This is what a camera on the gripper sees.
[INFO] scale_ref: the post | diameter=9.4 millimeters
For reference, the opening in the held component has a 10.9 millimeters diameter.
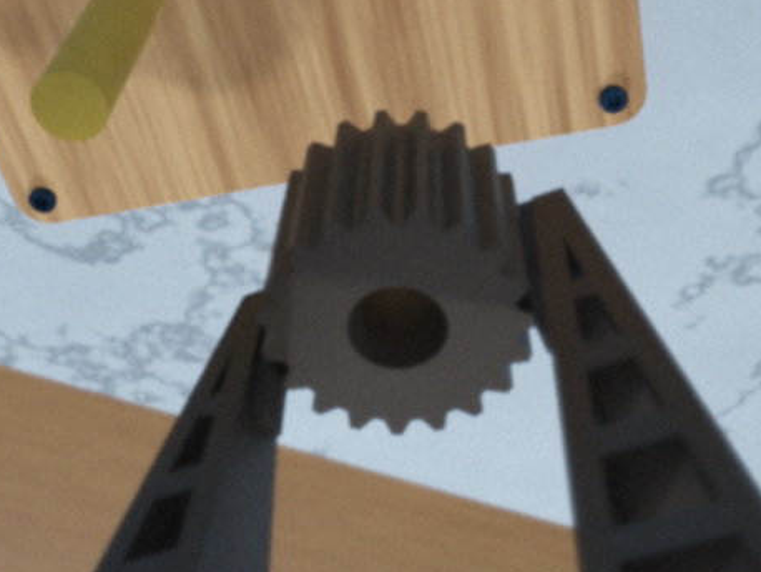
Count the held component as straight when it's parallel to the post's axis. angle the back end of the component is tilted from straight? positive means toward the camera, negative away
+2°
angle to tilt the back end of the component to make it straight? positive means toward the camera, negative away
-2°
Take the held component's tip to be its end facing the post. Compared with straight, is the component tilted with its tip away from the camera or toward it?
It's tilted with its tip away from the camera.
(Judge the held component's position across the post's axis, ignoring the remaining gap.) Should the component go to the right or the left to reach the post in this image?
The left
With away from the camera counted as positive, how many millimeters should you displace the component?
-1.5 mm
